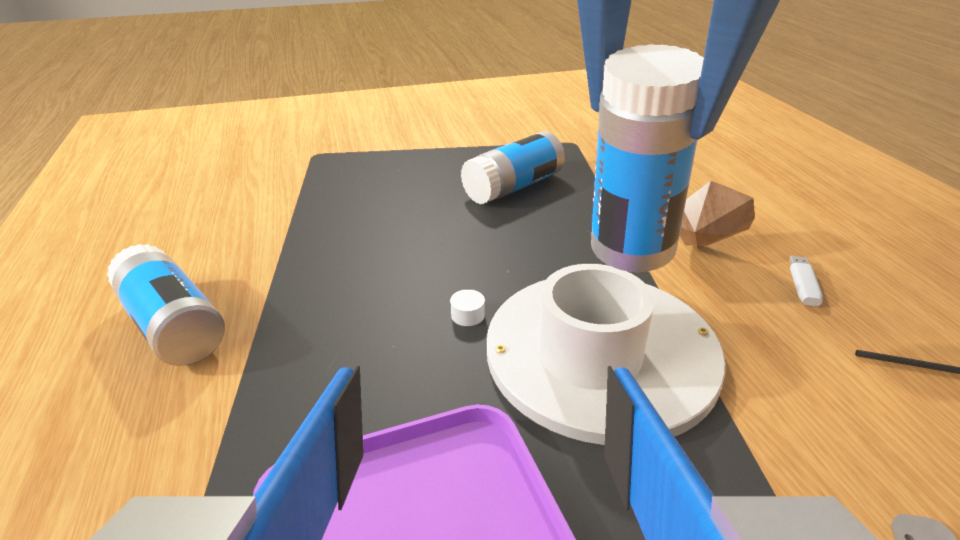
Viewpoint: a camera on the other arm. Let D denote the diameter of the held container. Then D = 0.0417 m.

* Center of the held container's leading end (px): [633, 247]
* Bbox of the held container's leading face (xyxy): [595, 224, 671, 272]
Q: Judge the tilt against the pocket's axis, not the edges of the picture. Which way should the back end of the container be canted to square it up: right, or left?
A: It should be canted right.
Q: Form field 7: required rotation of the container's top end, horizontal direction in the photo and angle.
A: Right, 2.0°
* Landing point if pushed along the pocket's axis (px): [622, 313]
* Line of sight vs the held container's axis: 50.4 degrees
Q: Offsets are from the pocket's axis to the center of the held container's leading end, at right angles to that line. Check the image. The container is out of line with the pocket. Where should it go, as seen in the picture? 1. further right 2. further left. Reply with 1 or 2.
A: 2
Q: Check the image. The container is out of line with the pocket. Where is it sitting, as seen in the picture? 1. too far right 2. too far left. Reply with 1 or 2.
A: 1
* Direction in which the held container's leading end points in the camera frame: [0.07, 0.74, 0.67]
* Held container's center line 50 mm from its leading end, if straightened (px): [648, 154]
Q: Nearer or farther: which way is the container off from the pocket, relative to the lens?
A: Nearer
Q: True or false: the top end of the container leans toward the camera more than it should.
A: True
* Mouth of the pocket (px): [597, 295]
